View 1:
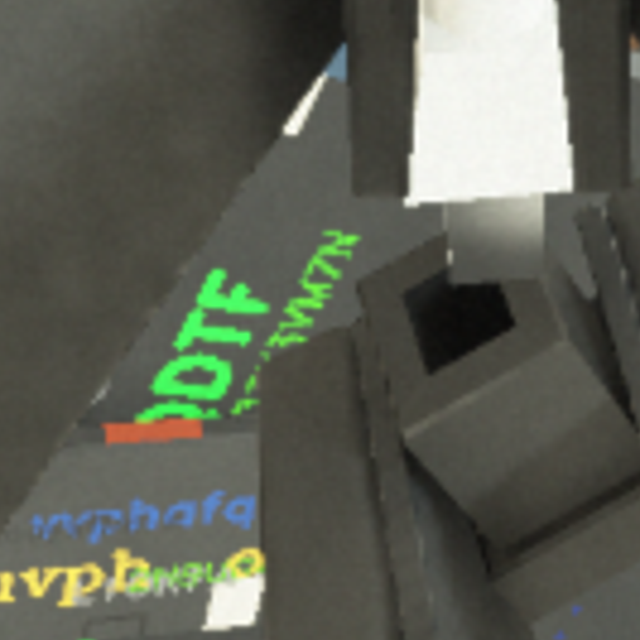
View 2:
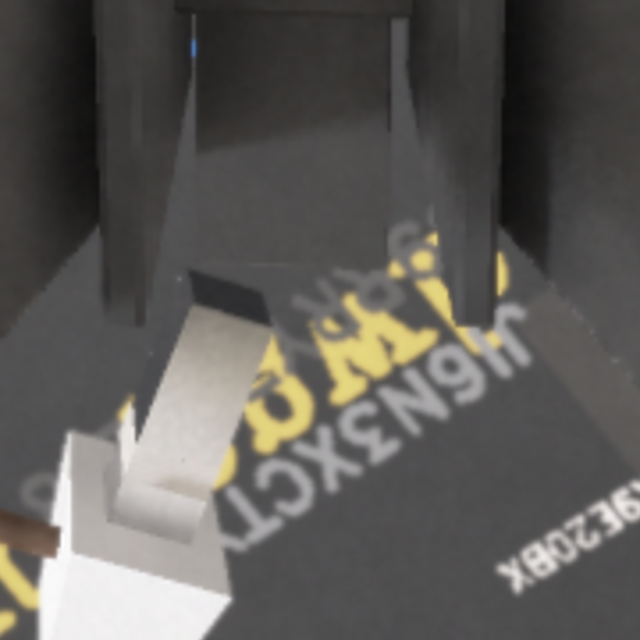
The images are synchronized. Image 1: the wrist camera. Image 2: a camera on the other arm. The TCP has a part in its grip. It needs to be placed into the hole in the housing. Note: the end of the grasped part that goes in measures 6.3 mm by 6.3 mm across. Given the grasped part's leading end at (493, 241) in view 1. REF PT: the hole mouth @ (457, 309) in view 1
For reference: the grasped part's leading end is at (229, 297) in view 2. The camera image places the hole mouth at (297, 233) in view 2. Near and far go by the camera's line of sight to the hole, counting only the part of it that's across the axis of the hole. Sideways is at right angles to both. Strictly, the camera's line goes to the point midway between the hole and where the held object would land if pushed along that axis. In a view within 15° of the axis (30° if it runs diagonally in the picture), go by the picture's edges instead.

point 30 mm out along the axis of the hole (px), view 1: (267, 68)
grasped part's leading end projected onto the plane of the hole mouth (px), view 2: (229, 232)
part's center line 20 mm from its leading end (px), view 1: (487, 52)

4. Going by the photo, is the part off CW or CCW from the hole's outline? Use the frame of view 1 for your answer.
It's off 14° CW.

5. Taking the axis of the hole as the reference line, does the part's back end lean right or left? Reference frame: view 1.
right

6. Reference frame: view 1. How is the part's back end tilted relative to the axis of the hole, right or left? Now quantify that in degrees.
right, 19°
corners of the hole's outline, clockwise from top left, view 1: (400, 293), (485, 245), (516, 326), (427, 377)
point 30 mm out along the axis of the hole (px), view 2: (293, 630)
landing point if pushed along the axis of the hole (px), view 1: (519, 277)

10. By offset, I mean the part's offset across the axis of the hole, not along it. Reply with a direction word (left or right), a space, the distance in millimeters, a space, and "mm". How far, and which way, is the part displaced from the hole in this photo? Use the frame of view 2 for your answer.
left 4.9 mm

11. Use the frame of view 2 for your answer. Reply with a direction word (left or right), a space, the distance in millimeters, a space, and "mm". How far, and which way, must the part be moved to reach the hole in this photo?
right 4.9 mm
